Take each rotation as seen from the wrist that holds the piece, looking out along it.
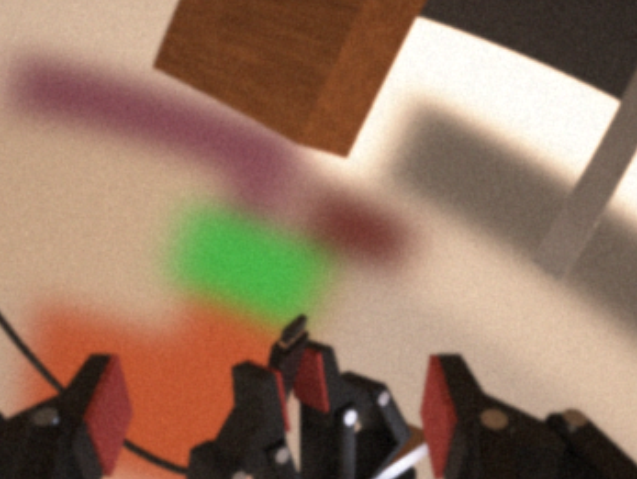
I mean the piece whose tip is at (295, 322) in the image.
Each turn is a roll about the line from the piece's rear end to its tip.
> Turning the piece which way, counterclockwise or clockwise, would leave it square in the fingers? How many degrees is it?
counterclockwise, 17°
